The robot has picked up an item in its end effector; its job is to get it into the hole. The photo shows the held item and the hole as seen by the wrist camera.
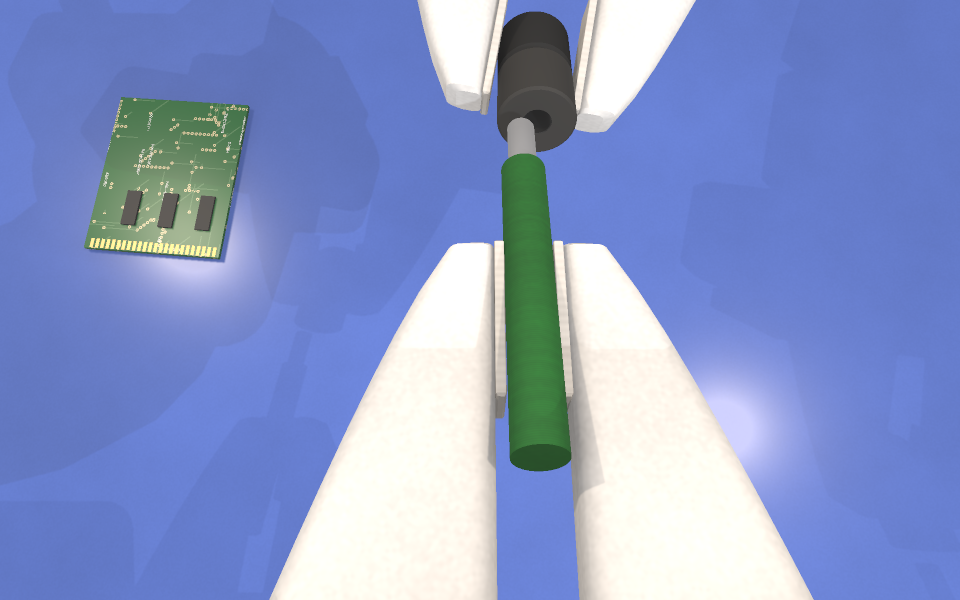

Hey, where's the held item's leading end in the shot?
[520, 128]

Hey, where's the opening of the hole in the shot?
[536, 122]

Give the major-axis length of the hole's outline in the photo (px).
28

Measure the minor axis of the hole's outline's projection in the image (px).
23

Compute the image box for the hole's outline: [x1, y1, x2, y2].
[522, 110, 551, 133]

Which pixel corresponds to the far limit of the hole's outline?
[537, 133]

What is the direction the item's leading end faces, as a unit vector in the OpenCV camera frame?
[0.00, -0.78, 0.63]

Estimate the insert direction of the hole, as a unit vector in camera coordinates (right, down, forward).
[0.03, -0.78, 0.62]

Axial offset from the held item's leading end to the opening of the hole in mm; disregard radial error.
2.8 mm

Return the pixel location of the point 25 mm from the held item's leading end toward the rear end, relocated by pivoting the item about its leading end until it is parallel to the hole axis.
[523, 246]

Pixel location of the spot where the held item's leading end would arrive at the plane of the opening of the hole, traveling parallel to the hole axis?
[520, 117]

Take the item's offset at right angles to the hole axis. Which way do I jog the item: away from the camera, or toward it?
away

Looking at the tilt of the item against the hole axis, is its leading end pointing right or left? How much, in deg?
1° left

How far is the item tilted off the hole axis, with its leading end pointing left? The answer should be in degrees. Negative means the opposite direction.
1
